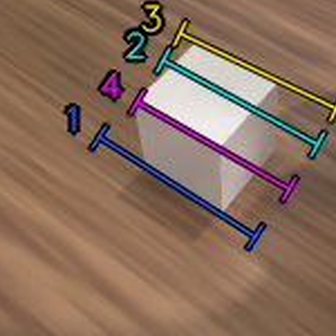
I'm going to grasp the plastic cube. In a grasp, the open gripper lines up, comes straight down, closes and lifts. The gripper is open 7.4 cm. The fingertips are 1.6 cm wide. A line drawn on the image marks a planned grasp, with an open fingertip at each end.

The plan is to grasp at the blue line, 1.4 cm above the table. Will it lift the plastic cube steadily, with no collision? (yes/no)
no
